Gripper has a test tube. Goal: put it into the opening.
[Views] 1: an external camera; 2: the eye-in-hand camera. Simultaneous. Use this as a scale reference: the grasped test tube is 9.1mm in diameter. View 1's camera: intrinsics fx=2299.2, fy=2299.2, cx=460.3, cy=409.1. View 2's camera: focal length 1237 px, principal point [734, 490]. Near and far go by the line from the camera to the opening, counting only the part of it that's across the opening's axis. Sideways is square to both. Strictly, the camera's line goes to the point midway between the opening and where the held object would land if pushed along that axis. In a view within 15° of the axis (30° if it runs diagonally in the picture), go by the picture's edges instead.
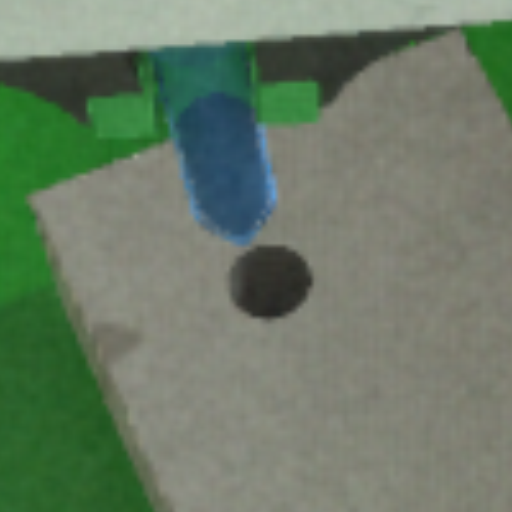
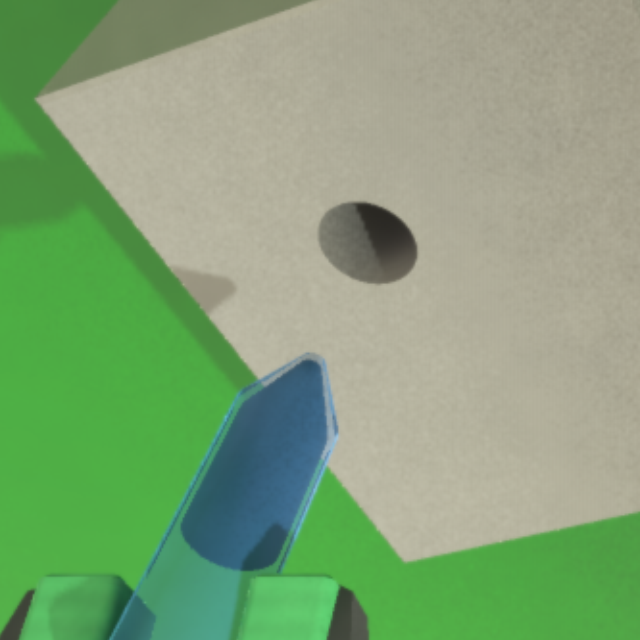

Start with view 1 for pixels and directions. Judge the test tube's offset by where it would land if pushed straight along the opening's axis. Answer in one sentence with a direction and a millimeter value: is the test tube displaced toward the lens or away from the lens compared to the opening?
It is displaced 2.5 mm toward the lens.
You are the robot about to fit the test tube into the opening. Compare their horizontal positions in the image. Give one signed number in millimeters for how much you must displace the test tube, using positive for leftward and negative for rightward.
-2.2 mm
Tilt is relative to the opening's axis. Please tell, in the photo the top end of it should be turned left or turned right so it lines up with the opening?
right
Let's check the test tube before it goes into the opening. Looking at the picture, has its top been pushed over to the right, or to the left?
Left
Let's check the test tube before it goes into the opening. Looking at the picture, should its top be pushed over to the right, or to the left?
Right
